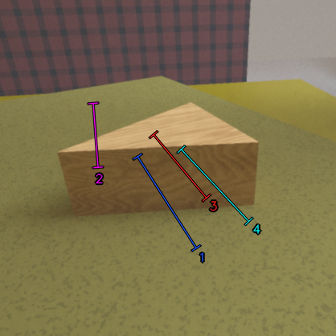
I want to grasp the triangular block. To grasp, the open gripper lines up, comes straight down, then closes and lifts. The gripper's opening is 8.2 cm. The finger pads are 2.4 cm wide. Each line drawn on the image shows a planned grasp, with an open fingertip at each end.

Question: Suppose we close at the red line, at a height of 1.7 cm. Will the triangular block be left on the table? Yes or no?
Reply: No
